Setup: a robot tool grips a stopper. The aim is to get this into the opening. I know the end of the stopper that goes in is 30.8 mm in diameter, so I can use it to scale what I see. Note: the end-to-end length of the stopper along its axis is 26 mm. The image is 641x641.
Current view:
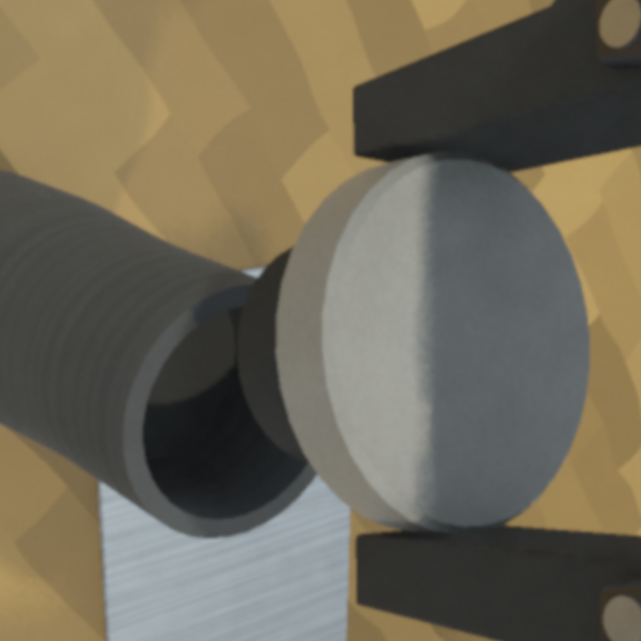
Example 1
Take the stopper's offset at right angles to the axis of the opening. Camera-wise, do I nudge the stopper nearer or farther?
farther

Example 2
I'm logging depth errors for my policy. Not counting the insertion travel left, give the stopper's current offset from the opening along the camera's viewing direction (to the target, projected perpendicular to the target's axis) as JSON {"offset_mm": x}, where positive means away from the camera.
{"offset_mm": -4}

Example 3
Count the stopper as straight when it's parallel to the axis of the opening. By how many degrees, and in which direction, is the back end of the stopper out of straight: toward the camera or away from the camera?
6°, toward the camera

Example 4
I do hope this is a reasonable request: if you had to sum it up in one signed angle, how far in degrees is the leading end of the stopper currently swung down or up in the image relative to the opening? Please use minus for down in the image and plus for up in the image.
-17°

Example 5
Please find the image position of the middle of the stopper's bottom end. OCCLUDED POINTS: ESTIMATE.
(329, 353)

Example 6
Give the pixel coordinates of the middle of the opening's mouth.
(242, 414)

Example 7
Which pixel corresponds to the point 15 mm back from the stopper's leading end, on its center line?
(411, 348)

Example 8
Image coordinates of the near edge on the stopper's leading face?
(241, 312)

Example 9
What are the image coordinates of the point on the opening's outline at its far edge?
(317, 446)

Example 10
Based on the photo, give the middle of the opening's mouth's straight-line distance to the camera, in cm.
17.1 cm

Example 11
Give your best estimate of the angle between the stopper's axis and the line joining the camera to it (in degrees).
40

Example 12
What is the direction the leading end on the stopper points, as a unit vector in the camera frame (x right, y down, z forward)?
[-0.70, 0.01, 0.72]

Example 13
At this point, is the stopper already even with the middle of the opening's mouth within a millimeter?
no

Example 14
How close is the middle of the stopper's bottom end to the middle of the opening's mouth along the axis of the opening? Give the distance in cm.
1.6 cm

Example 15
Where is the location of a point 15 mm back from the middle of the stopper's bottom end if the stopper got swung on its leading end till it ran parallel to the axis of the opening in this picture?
(407, 386)

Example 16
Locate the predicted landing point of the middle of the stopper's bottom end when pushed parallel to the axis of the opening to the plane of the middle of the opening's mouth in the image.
(258, 323)

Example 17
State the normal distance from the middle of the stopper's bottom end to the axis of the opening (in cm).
1.3
